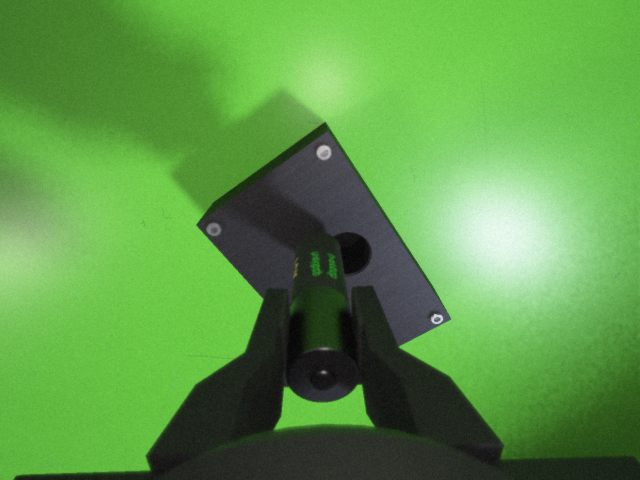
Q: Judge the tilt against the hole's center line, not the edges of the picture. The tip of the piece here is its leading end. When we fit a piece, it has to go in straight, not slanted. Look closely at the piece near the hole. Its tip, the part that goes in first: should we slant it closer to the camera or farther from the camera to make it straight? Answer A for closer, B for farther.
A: B

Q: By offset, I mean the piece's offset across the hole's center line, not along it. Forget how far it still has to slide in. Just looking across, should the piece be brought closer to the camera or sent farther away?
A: farther away

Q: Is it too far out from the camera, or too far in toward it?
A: Too far in toward the camera, 7 mm.

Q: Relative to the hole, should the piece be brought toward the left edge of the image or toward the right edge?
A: It should be brought toward the right edge.

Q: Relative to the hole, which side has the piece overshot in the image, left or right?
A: Left

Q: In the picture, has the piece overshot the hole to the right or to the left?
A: It has overshot to the left.
